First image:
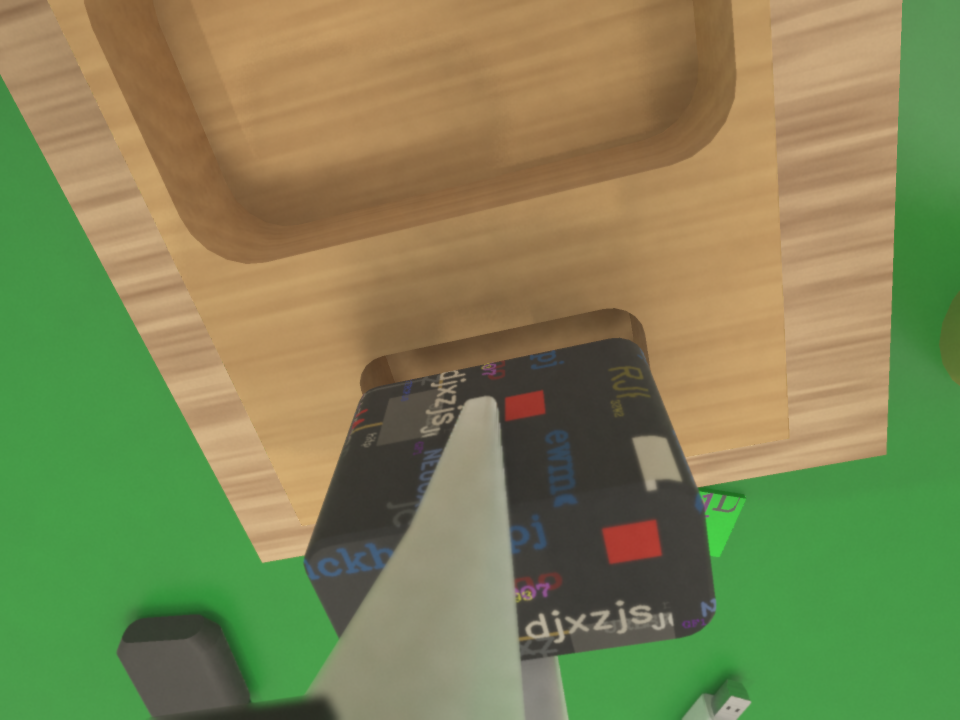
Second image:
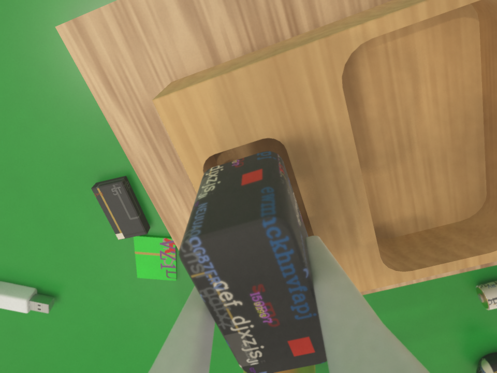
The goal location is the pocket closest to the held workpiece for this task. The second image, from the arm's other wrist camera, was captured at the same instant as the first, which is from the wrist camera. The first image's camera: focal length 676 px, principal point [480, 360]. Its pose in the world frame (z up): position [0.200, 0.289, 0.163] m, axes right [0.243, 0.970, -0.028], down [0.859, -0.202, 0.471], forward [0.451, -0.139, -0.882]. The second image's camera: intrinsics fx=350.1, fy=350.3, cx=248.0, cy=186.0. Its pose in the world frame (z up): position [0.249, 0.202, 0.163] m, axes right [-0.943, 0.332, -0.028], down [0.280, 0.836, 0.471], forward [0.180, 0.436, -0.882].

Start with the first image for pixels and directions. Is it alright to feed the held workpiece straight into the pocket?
Yes. It's lined up and straight, so push it straight in.
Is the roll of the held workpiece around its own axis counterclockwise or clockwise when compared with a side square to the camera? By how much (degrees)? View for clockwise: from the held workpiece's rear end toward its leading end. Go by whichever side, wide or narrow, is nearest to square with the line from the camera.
counterclockwise, 12°
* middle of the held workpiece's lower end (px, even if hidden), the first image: [508, 425]
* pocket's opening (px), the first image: [509, 402]
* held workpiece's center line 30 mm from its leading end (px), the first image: [510, 532]
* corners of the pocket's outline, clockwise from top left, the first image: [350, 362], [640, 301], [661, 439], [398, 488]
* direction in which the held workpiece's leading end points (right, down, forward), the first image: [0.03, -0.47, 0.88]
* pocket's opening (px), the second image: [263, 211]
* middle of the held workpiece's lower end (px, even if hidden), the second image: [262, 222]
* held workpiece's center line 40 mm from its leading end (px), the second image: [263, 302]
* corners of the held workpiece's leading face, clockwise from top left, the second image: [200, 172], [276, 148], [315, 265], [250, 281]
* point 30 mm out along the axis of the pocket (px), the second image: [264, 260]
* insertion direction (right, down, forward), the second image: [0.03, -0.47, 0.88]
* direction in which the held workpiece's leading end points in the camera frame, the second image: [0.03, -0.47, 0.88]
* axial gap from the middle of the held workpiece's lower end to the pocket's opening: 8.2 mm
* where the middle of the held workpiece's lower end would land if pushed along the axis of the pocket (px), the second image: [262, 210]
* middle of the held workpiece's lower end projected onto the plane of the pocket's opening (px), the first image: [508, 403]
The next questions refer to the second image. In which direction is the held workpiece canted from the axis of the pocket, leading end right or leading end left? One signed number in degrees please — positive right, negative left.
0
